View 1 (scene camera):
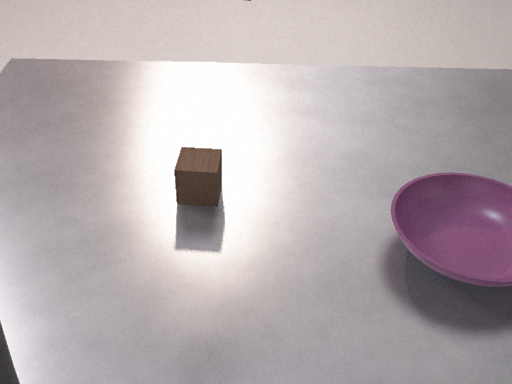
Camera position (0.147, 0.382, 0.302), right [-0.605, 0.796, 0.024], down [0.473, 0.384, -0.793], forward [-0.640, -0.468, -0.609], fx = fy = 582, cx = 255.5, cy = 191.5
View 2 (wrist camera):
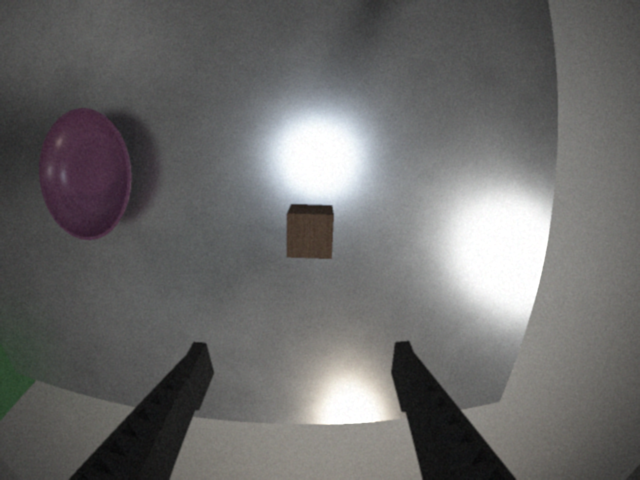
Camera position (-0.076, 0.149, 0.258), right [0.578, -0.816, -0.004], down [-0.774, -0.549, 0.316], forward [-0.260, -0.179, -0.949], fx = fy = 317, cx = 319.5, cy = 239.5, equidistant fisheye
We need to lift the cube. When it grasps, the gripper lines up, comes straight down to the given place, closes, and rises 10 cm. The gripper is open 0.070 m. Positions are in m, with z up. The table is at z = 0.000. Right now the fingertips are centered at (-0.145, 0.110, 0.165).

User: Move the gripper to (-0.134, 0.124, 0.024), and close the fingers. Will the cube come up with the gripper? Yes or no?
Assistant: Yes

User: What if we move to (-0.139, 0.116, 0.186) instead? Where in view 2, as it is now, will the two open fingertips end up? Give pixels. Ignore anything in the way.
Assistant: (185, 375) and (402, 377)

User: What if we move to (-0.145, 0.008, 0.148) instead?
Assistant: (394, 419) and (507, 400)
